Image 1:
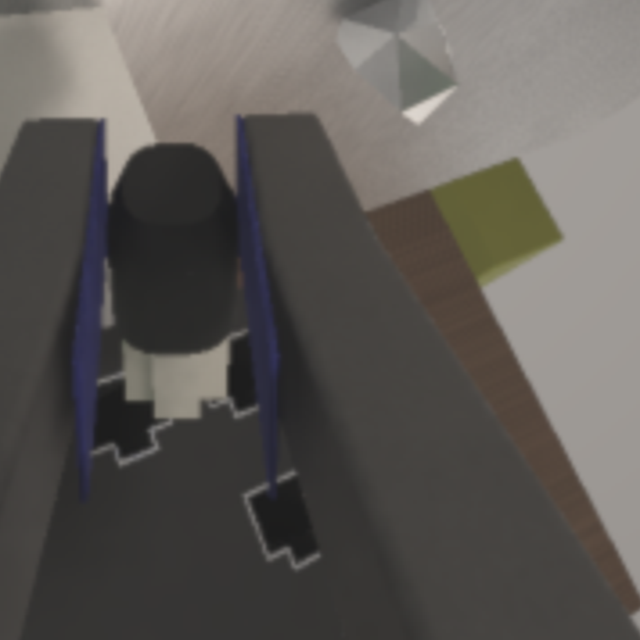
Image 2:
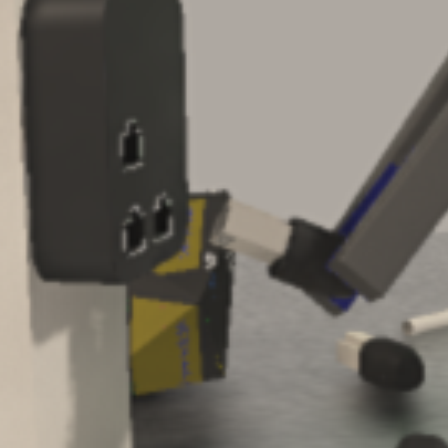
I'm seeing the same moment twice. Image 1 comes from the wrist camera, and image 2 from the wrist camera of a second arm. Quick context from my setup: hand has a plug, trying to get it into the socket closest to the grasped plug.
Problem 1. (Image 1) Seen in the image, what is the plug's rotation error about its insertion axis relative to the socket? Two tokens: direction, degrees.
clockwise 28
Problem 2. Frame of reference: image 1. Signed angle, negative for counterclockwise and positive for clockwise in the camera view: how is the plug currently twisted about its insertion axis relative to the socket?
28°
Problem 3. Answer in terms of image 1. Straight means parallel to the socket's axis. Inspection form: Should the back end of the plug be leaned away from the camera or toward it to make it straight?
The back end should be leaned 20° away from the camera.
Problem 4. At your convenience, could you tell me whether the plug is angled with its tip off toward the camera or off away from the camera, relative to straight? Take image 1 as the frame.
Away
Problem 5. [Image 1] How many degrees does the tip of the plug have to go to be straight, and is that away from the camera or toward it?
20°, toward the camera
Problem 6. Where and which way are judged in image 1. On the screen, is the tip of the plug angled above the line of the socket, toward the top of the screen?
No
